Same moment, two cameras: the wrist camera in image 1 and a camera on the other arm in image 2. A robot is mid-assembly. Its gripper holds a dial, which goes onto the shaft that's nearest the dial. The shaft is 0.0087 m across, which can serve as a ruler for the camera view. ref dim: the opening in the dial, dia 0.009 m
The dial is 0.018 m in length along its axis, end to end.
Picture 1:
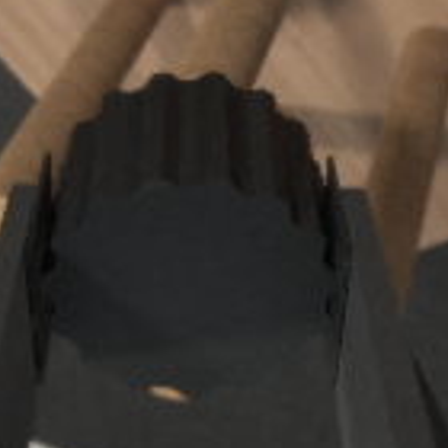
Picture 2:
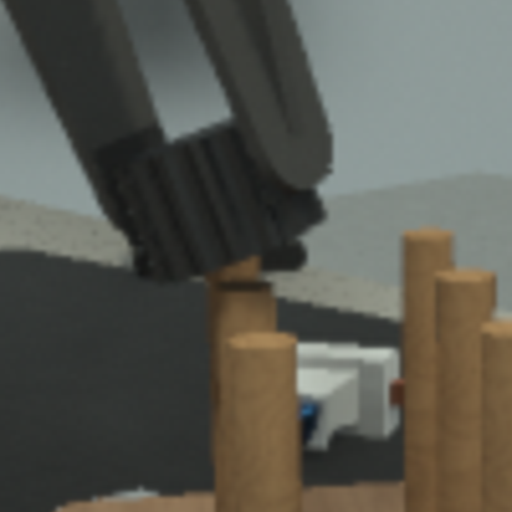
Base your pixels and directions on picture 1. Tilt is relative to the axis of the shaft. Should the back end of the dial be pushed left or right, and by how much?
Left, 14.0°
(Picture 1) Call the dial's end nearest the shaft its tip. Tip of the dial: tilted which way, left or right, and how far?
14.0° to the left
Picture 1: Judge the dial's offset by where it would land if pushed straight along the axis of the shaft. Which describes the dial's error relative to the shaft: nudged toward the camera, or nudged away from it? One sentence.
It's nudged away from the camera.
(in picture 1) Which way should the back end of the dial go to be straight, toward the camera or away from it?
Away from the camera, by 14.2°.
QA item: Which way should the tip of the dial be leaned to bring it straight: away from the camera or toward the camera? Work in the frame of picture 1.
The tip should be leaned 14.2° toward the camera.
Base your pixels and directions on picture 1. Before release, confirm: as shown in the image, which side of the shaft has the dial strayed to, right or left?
Right
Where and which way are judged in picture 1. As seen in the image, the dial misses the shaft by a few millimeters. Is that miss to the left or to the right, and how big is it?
To the right, 2.5 mm
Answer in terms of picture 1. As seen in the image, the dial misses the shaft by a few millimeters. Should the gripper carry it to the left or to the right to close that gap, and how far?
To the left, 2.5 mm
